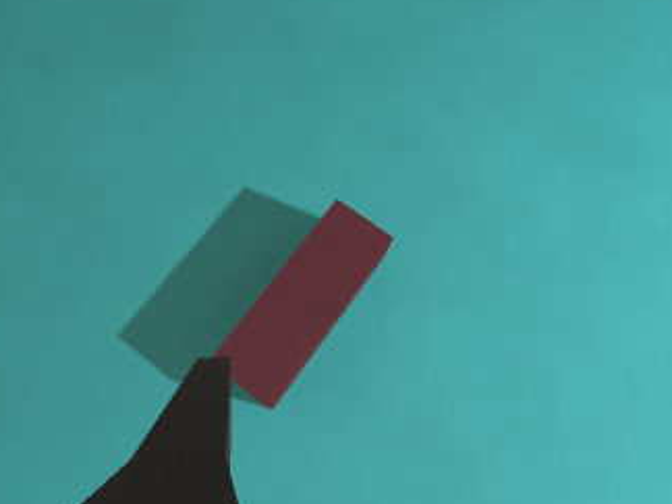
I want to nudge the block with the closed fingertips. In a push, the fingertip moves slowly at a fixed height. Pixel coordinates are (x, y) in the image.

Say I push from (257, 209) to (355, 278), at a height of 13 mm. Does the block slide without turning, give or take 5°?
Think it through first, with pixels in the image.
In the image, it goes mostly right.
The center of mass is at (304, 304).
The push's line passes above the center of mass.
Pushing right, above the center of mass, turns it clockwise.
Answer: No
